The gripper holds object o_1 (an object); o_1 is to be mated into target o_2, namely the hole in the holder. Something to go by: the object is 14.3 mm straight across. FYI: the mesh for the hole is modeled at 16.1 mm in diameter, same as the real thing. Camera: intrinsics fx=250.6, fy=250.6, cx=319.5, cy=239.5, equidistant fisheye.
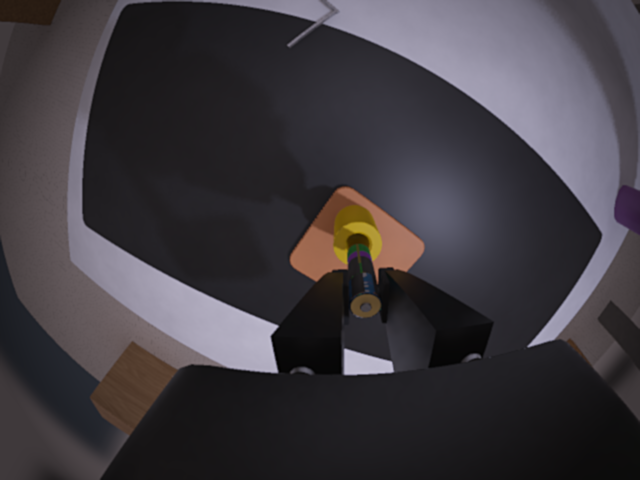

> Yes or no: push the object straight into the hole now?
Yes. It's lined up and straight, so push it straight in.
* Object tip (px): x=358, y=254
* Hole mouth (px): x=357, y=245
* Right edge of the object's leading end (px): x=370, y=252
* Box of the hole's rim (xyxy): [345, 233, 370, 256]
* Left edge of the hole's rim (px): x=345, y=247
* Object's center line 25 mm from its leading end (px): x=361, y=276
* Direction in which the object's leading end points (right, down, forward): [0.07, -0.40, 0.91]
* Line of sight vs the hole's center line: 25.0 degrees
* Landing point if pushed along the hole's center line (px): x=357, y=245
